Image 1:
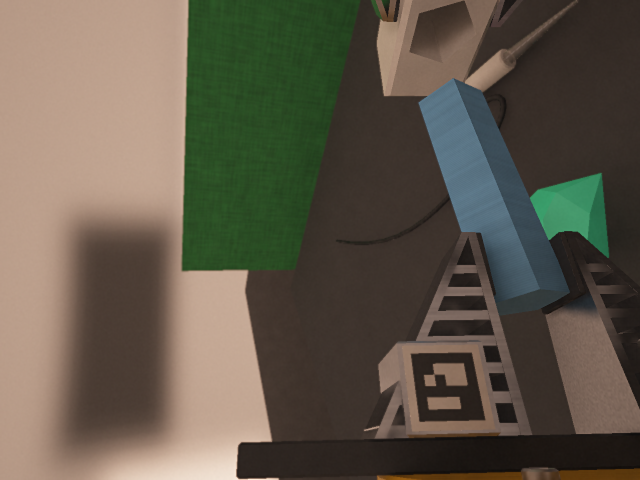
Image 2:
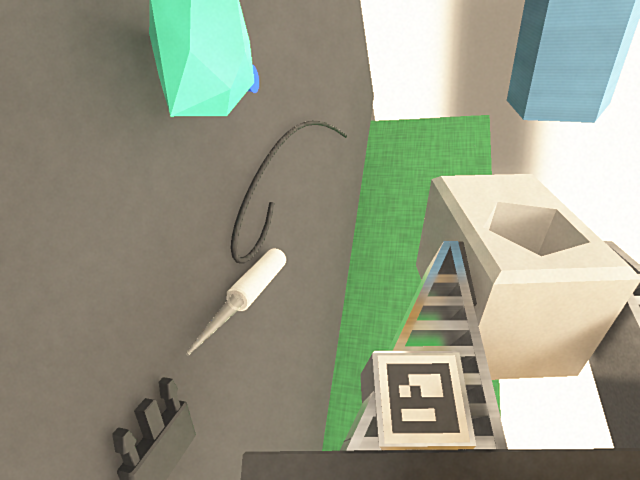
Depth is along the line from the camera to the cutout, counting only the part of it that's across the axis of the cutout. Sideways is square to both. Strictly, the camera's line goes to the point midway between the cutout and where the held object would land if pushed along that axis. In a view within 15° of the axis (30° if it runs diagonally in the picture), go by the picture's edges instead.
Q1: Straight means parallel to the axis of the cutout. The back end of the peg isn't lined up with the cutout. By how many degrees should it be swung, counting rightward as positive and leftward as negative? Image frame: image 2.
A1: +4°

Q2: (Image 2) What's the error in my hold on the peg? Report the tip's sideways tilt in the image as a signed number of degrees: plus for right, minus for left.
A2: 4°

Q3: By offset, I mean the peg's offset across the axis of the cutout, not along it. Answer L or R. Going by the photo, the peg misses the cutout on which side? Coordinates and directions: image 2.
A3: L

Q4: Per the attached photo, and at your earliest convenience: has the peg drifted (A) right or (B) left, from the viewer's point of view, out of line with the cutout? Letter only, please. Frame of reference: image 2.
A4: B

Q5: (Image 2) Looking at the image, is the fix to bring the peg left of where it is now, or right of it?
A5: The fix is to bring it right.

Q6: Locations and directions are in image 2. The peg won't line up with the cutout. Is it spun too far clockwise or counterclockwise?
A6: It's spun 28° too far counterclockwise.

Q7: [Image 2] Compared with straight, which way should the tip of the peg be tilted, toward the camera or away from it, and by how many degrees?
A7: Toward the camera, 3°

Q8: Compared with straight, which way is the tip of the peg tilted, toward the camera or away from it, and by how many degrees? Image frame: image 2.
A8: Away from the camera, 3°

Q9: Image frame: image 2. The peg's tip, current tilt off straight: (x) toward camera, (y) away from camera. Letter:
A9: y

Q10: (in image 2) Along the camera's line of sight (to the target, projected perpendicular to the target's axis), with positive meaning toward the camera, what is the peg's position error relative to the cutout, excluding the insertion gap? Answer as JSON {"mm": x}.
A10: {"mm": -6}

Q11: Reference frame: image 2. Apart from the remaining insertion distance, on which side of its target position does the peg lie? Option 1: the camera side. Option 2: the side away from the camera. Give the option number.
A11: 2
